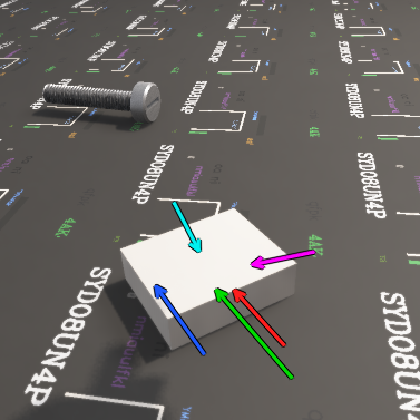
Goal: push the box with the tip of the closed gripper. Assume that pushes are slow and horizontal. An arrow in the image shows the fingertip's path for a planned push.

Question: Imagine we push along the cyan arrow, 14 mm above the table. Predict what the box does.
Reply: It slides along with almost no turn.

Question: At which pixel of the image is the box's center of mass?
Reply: (206, 271)

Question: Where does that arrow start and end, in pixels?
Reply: From (174, 203) to (198, 250)
